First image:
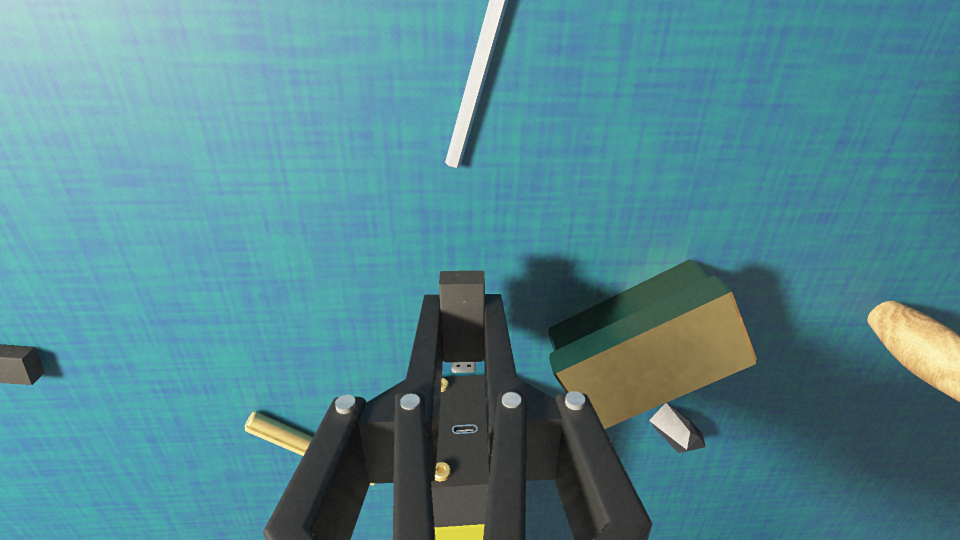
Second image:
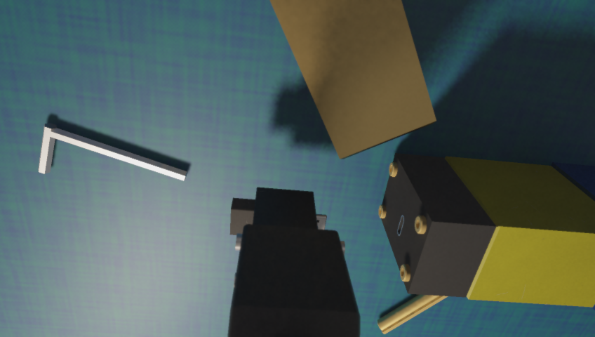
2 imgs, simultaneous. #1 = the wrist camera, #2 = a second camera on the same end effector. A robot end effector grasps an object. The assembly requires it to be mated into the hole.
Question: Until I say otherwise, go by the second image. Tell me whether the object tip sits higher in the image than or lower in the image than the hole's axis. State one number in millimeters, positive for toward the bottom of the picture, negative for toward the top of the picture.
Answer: 1.5
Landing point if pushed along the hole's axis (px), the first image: [465, 434]
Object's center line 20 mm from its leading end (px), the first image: [462, 324]
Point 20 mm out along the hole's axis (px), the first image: [464, 391]
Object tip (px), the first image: [463, 370]
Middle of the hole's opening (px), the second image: [400, 225]
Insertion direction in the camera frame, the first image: [-0.01, 0.85, 0.52]
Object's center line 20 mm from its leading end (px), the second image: [276, 219]

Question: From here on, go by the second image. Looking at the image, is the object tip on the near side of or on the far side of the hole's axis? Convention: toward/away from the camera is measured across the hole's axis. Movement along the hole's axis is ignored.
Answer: Near side

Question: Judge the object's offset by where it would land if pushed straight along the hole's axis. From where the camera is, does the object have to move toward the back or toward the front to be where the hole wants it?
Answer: back
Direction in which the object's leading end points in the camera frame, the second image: [0.99, 0.09, 0.08]

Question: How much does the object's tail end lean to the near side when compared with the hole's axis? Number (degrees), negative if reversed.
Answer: 0
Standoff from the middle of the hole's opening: 32.2 mm
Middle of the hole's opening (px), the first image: [464, 429]
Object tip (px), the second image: [325, 223]
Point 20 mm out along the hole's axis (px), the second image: [353, 221]
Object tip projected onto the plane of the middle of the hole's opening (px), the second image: [402, 229]
